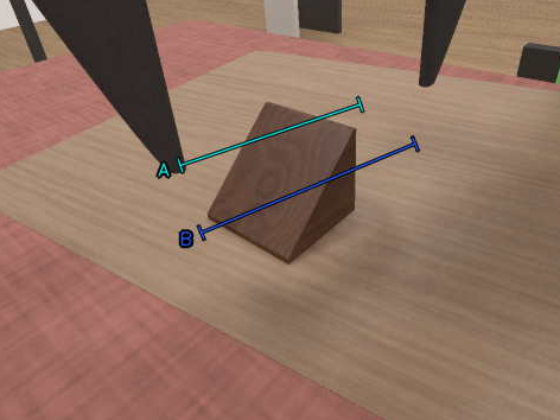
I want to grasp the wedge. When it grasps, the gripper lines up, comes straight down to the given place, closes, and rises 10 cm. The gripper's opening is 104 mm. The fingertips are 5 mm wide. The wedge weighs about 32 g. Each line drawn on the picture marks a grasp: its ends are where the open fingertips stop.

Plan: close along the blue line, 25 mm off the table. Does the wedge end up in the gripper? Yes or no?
No
